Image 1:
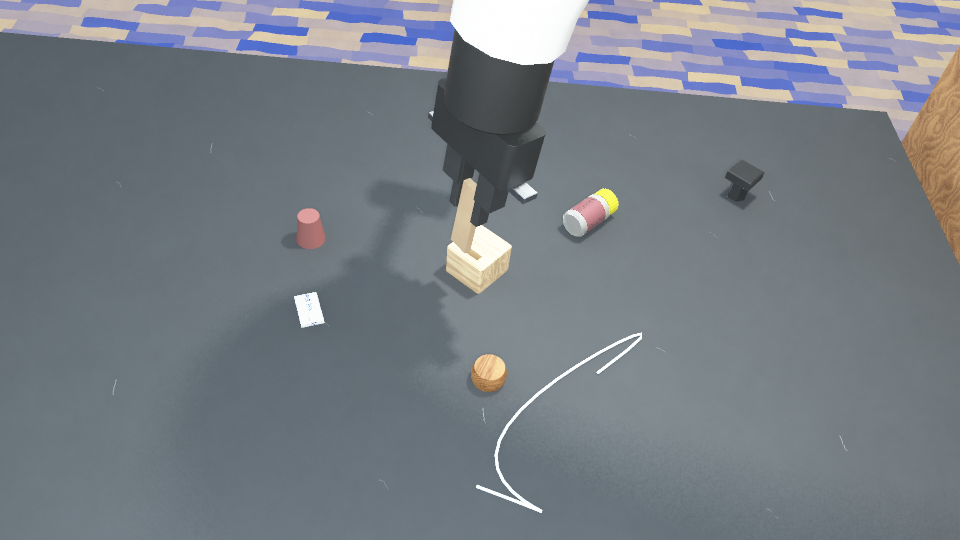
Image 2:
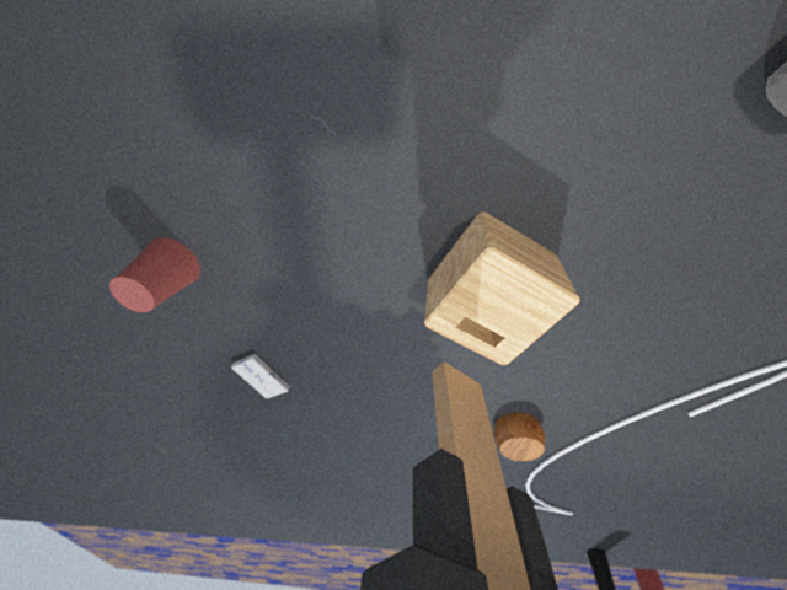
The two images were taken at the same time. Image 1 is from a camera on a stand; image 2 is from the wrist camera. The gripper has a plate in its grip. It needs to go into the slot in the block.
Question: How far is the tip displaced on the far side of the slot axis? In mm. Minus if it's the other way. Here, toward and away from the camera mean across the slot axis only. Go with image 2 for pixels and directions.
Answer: +7

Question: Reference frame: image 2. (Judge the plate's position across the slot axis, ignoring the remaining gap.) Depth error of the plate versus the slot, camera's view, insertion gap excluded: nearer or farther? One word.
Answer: farther

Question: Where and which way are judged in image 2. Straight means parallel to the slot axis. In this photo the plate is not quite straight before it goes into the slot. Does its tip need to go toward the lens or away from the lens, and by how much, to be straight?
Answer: Toward the lens, 2°

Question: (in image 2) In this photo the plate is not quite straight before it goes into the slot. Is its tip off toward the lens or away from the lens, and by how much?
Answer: Away from the lens, 2°

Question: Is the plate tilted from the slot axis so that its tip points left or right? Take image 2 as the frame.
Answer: Left

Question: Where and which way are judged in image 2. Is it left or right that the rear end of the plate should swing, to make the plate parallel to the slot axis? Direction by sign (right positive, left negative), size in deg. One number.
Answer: -6

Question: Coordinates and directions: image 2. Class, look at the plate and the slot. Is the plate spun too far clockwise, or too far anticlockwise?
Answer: clockwise

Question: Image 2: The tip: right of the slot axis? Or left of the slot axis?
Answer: Left

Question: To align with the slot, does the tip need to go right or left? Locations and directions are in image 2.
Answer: Right

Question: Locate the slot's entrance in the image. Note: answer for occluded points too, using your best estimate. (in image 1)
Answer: (471, 252)

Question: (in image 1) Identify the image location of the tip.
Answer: (460, 245)

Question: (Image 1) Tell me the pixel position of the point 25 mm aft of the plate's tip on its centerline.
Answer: (465, 223)

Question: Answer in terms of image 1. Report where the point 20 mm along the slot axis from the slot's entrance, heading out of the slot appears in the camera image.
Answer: (473, 236)

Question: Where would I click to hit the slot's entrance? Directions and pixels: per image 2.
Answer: (480, 332)

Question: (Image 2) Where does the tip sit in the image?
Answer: (456, 377)

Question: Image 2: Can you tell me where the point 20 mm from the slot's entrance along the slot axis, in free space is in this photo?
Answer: (485, 372)

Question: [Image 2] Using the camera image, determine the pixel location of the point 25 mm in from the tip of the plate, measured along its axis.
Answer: (466, 438)

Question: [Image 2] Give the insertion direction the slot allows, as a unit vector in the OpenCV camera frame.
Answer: [0.12, -0.57, 0.81]

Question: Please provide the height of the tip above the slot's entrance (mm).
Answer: 16

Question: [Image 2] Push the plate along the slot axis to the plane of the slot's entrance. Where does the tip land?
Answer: (455, 347)

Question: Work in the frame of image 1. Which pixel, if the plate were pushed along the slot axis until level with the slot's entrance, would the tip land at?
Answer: (459, 258)

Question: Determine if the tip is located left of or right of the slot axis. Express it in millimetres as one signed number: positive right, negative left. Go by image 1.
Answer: -10

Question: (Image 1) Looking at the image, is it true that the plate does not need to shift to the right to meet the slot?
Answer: No
